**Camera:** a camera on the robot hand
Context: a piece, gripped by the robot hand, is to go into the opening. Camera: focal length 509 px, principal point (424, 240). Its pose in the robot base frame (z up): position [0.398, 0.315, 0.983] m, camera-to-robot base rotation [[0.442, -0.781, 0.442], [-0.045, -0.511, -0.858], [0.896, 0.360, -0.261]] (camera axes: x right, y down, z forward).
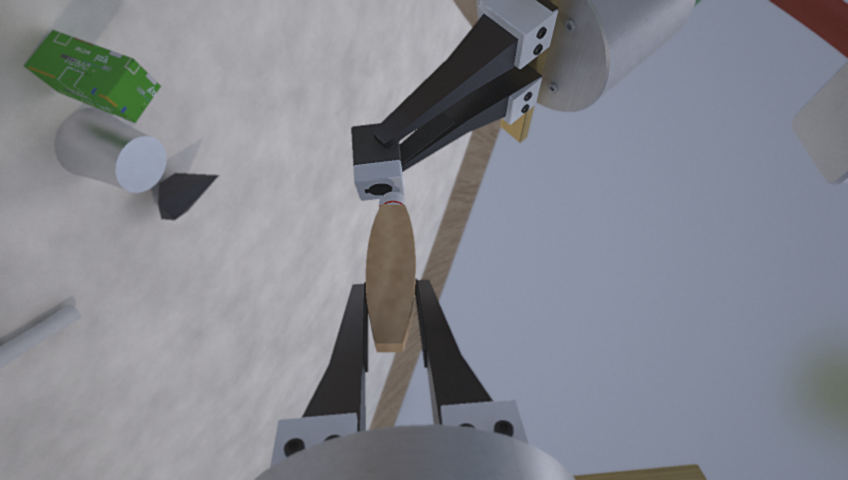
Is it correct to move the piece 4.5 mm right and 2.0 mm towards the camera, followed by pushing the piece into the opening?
Not yet. That move goes the wrong way. Tilt the piece's tail end 6.0° right and 5.1° away from the camera, pivoting on its leading end. Roll it 4.8° counterclockwise, as seen from its tail end. Shift the piece 4.5 mm left and 2.0 mm towards the camera. Then guide it straight in.
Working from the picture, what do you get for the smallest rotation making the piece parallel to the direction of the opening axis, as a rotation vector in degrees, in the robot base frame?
[2, 6, 5]
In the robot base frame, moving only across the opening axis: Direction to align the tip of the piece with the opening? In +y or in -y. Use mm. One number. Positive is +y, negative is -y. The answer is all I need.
2.2
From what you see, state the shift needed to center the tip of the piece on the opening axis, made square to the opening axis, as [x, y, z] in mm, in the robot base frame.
[-2.6, 2.2, -3.6]
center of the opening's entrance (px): (380, 189)
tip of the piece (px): (393, 197)
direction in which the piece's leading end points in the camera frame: [0.00, -0.87, 0.49]
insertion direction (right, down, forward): [-0.11, -0.91, 0.40]
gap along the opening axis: 2.6 mm
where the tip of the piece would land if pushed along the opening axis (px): (393, 191)
